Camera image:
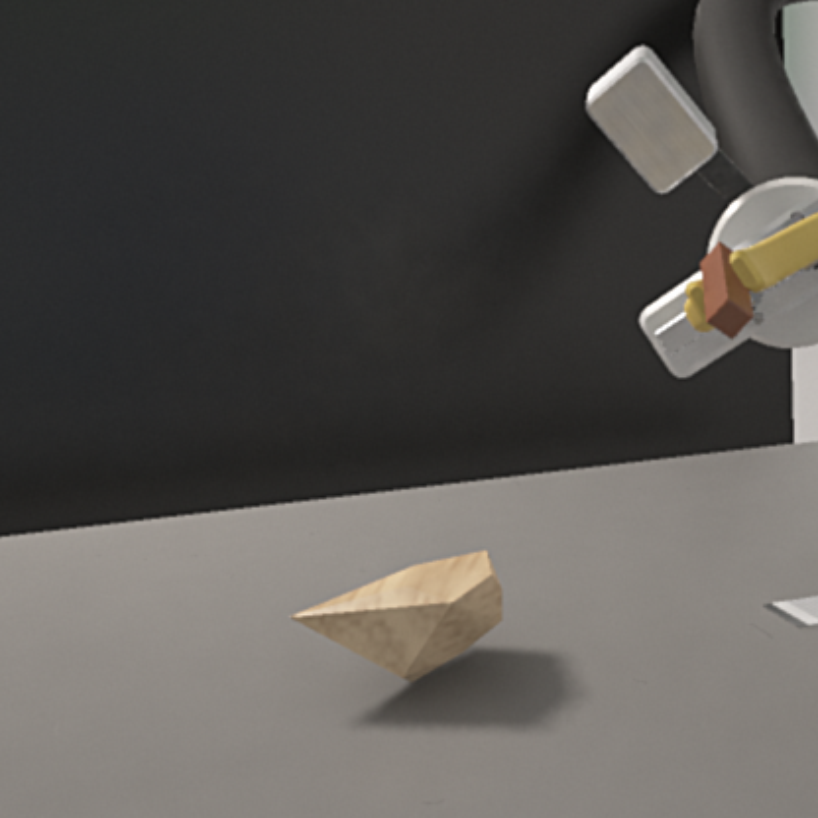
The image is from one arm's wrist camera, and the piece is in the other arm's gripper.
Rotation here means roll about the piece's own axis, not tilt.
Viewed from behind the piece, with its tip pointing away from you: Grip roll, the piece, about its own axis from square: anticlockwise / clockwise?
clockwise

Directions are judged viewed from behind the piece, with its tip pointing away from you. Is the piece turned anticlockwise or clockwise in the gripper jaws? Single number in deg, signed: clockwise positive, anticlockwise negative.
15
